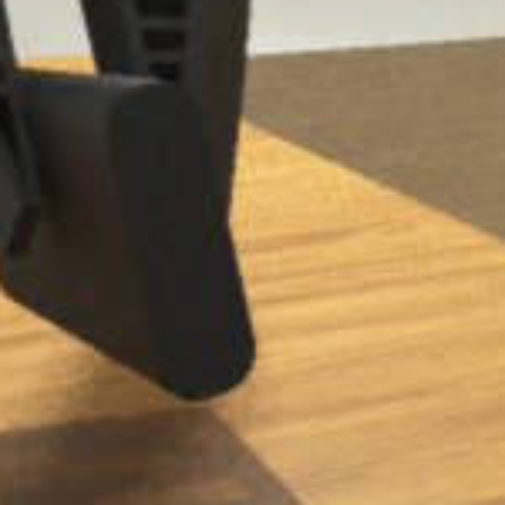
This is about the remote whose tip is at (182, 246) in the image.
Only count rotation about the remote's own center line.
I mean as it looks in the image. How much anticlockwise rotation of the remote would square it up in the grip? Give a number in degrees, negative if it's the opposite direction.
-15
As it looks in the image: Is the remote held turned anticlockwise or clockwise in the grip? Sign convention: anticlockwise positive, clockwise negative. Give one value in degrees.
15
